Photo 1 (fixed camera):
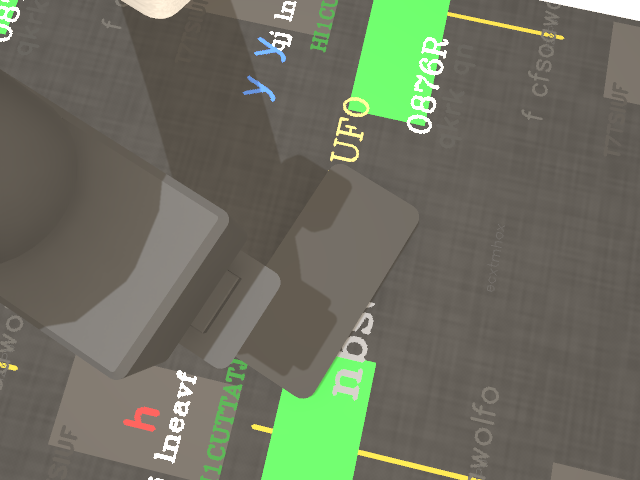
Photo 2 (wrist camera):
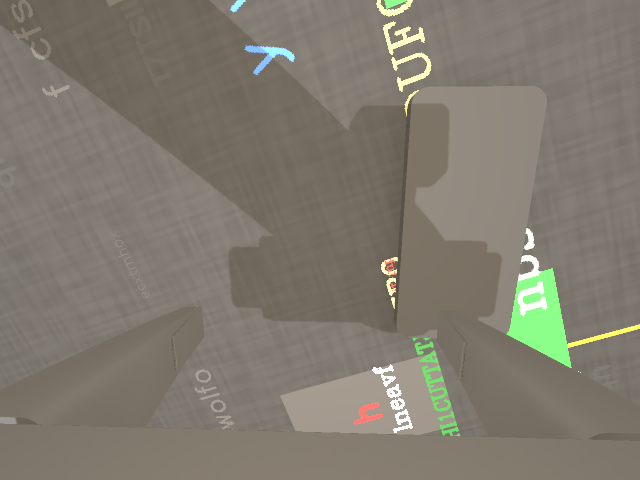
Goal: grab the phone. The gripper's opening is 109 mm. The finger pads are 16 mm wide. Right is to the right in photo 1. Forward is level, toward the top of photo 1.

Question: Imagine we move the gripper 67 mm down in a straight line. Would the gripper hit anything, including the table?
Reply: Yes.
